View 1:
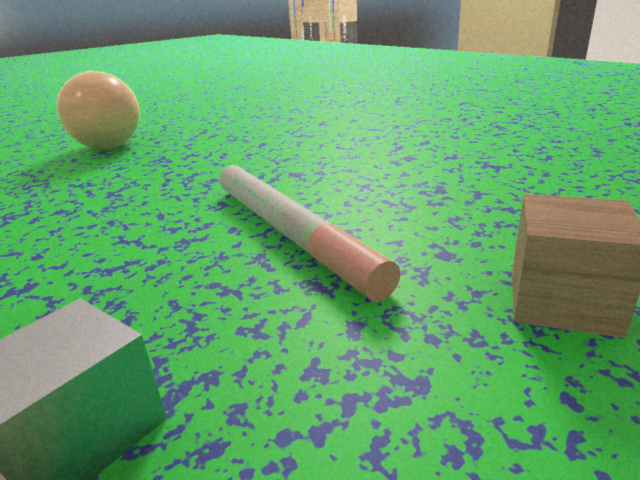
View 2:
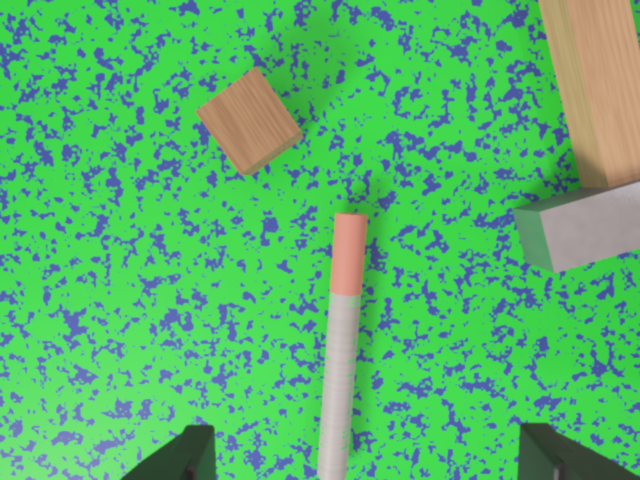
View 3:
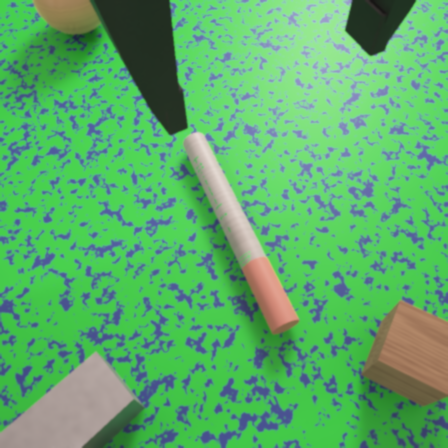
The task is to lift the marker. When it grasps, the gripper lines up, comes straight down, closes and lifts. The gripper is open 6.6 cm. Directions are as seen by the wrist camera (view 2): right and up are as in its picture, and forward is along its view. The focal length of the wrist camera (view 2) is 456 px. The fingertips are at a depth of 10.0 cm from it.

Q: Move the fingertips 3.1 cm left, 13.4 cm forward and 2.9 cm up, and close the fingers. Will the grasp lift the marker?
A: No.

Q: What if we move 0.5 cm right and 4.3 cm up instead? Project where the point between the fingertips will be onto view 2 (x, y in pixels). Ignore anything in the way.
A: [388, 261]

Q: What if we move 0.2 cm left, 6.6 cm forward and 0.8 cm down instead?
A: [342, 392]

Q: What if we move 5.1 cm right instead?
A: [597, 455]

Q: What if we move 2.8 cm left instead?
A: [237, 455]

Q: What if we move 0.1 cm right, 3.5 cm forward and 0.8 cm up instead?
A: [357, 371]

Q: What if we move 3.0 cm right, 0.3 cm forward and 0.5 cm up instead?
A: [497, 428]

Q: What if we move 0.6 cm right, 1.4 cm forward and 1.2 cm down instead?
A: [386, 479]
